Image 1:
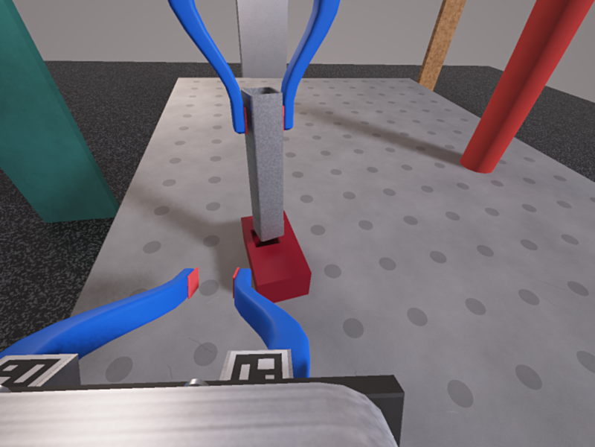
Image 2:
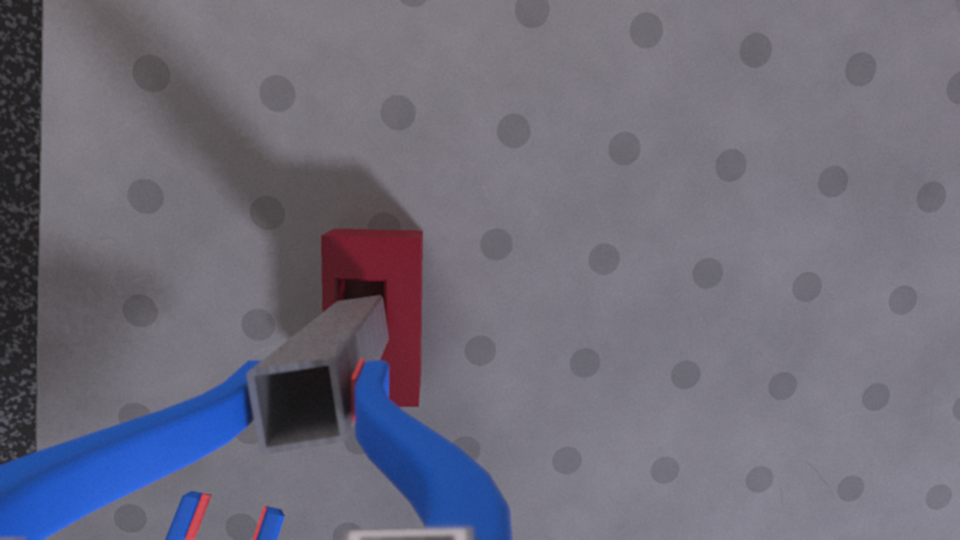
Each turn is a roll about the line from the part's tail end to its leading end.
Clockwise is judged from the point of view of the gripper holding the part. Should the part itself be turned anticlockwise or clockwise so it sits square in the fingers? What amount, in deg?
8.8 degrees clockwise
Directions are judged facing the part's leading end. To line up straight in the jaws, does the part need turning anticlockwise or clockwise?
Anticlockwise
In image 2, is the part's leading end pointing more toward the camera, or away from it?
Away
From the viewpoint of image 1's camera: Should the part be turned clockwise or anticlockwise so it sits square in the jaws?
Clockwise
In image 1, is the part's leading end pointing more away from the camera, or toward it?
Away
